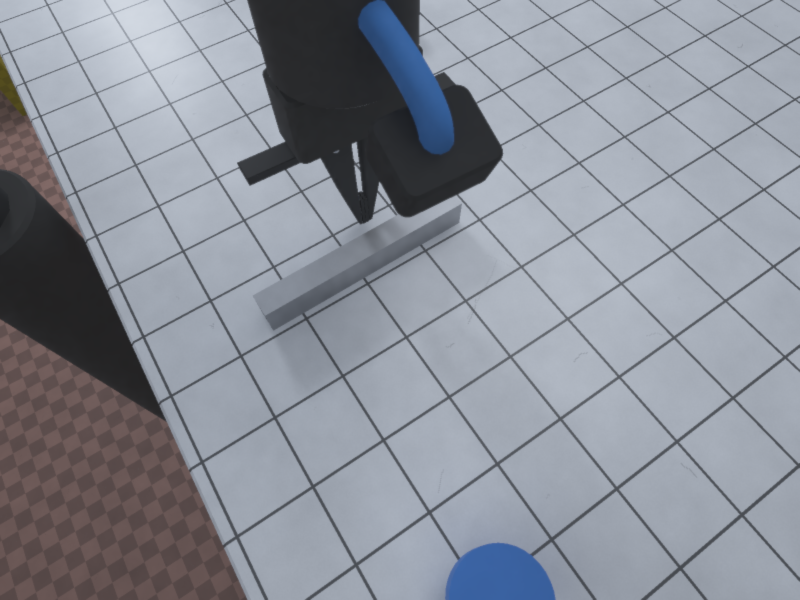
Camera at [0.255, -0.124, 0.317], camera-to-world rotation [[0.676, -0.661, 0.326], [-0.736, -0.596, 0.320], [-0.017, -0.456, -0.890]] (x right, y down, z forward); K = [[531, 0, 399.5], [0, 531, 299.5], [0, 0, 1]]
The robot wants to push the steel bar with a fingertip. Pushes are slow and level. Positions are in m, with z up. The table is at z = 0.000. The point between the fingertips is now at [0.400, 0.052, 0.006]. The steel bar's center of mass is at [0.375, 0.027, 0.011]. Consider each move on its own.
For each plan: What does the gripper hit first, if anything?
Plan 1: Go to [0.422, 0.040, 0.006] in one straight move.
Nothing
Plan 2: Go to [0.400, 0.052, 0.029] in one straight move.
Nothing
